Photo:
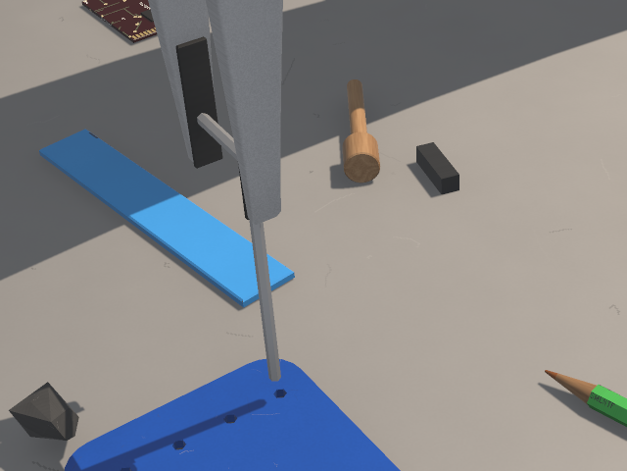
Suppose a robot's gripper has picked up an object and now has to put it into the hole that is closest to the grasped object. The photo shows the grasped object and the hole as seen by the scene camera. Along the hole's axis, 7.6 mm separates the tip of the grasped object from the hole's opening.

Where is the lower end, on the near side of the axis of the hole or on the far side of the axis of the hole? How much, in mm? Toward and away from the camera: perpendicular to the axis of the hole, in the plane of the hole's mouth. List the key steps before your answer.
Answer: Lower end at [275, 378], hole at [280, 393]
Gap along the axis ≈ 7.6 mm
Pushed straight in, it lands at [277, 396]
Its miss has a component of 2.8 px to the near side
Scale that way ≈ 2.38 px/mm
Offset = 2.8 / 2.38 = 1.2 mm
So: Near side, 1.2 mm

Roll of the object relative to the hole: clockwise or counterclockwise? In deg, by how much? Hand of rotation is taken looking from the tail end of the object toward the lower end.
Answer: Can't tell exactly from this view: somewhere between 12 deg clockwise and 15 deg counterclockwise. A closer look or another angle would help.

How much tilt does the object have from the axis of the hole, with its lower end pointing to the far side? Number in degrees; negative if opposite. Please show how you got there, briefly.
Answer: Lower end at [275, 378]
50 mm back along its center line: [258, 242]
If it were straight, that would be at [258, 242]
The difference has a component of 0.0 px to the near side
At about 2.26 px/mm, that's 0.0 / 2.26 = 0.0 mm
Its tail end leans asin(0.0 / 50) = 0° that way
So: 0
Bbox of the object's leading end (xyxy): [269, 374, 280, 381]
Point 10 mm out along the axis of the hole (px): [277, 368]
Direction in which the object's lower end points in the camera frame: [0.07, 0.80, 0.60]
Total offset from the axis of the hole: 1.5 mm
